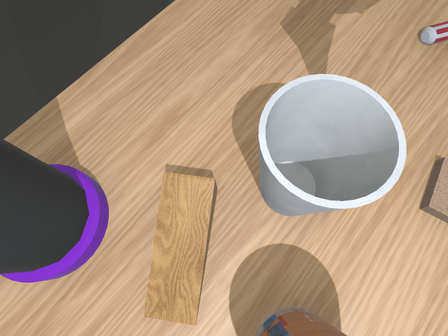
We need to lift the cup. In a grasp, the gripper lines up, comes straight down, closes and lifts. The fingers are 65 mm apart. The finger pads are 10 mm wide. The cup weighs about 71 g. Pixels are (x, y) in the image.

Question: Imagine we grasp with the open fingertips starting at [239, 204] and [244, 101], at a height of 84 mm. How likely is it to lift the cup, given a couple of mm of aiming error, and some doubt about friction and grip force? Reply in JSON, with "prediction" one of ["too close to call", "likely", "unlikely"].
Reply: {"prediction": "unlikely"}
